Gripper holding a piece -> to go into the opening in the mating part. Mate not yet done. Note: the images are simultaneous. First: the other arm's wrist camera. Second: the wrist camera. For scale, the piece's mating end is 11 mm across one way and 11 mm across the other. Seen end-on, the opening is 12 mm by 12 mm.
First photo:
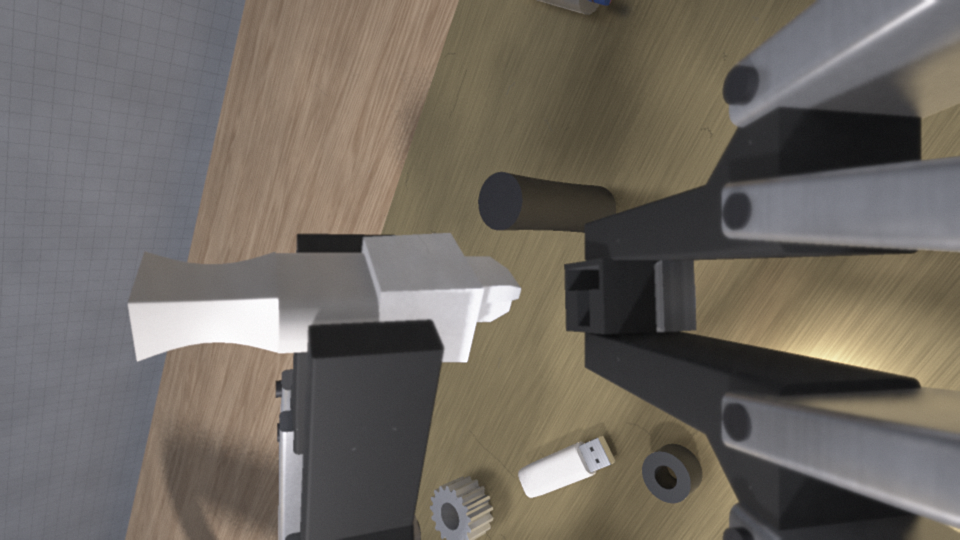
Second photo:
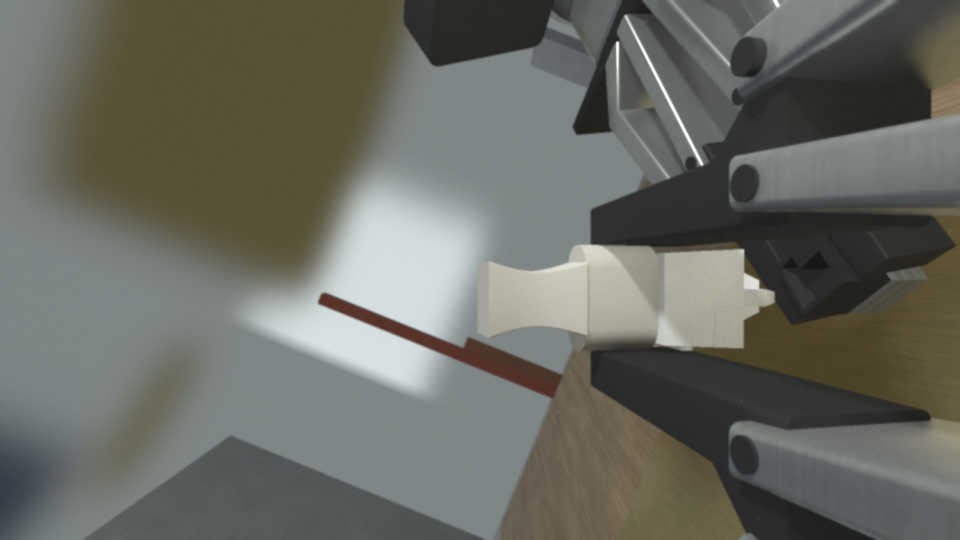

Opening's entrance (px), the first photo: x=583, y=296
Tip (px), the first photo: x=510, y=293
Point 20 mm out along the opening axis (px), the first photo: x=492, y=297
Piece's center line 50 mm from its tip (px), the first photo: x=241, y=301
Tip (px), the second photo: x=762, y=296
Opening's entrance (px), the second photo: x=807, y=273
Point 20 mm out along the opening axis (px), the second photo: x=731, y=275
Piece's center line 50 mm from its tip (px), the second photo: x=551, y=298
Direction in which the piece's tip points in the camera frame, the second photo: [0.98, 0.00, 0.20]
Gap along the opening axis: 14 mm
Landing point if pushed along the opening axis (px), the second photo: x=815, y=294
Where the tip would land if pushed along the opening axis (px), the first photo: x=569, y=293
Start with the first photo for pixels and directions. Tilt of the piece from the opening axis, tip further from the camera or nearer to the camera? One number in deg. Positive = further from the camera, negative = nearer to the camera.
1
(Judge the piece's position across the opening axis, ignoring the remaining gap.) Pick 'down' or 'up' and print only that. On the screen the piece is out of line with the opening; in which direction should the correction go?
down
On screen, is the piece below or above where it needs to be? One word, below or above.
above
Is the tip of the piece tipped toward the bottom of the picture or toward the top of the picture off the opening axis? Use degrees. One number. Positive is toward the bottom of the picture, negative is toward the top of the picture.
-1
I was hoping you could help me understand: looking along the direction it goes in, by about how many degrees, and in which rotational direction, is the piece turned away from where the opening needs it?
36° clockwise
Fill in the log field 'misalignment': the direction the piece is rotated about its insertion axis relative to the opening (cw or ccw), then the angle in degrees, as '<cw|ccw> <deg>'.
cw 36
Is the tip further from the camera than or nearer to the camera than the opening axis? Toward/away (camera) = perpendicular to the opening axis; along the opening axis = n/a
Further
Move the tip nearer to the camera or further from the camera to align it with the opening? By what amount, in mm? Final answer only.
Nearer, 5 mm
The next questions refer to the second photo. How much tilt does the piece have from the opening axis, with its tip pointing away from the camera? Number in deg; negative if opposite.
1
